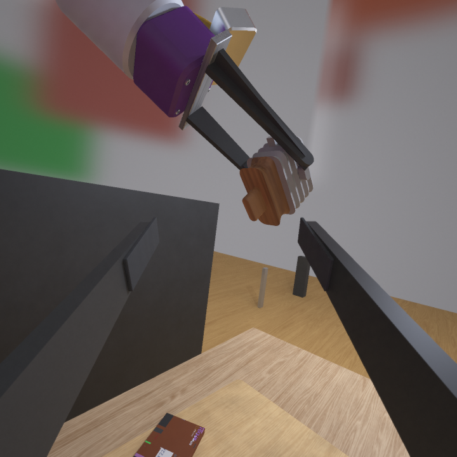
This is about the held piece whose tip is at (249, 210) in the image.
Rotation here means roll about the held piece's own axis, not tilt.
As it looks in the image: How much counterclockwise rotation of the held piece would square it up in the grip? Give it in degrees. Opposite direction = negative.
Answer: 31
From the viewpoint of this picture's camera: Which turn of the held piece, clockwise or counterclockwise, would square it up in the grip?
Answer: counterclockwise
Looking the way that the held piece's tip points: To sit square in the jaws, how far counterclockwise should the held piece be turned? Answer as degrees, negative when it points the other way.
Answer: -31
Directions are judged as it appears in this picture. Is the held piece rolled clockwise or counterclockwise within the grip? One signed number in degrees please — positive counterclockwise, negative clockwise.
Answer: -31
